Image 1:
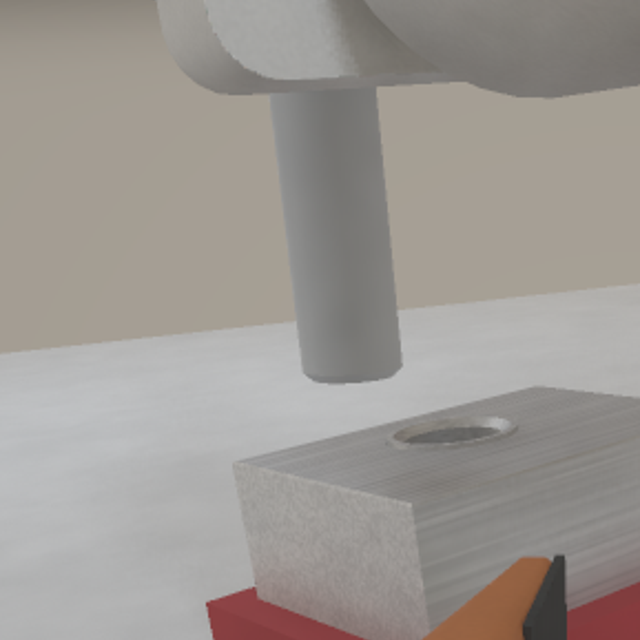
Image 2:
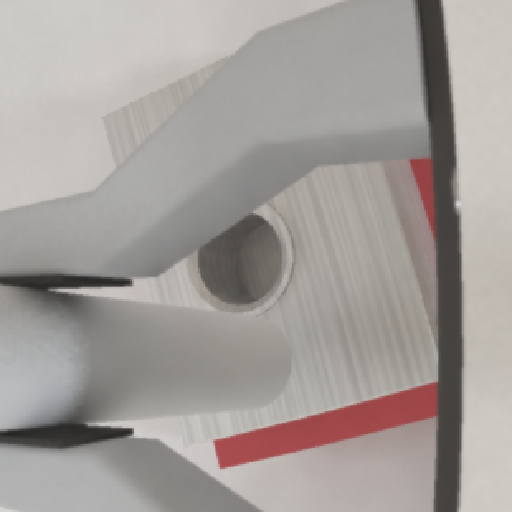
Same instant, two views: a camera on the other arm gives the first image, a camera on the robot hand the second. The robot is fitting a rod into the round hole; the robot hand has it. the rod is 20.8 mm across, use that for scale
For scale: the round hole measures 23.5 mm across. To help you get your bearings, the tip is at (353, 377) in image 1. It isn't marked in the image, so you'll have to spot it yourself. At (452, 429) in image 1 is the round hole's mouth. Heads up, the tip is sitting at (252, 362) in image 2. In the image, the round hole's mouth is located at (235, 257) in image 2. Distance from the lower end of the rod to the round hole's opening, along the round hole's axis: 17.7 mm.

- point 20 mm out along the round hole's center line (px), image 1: (441, 343)
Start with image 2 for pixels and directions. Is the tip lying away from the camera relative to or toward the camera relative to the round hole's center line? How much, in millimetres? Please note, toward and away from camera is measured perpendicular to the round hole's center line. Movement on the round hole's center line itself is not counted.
toward, 13.3 mm
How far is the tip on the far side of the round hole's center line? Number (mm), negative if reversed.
-13.3
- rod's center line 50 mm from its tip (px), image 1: (326, 124)
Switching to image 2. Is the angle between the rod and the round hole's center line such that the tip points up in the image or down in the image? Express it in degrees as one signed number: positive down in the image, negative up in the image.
2.7
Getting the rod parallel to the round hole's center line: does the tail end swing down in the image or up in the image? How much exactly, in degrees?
down, 2.7°
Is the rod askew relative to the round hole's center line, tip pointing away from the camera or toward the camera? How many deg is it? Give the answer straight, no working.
toward, 0.1°
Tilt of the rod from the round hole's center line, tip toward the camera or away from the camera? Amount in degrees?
toward, 0.1°
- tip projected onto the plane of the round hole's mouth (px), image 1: (366, 458)
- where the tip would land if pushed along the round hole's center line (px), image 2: (282, 359)
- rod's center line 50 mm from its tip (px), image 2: (132, 360)
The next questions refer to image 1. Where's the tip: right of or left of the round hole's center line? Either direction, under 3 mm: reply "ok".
left
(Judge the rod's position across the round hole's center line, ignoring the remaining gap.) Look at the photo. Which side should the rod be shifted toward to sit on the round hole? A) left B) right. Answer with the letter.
B
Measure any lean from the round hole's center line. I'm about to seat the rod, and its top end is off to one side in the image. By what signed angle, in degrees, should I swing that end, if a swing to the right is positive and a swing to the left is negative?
-2.6°
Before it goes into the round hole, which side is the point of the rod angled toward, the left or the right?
It's angled toward the left.
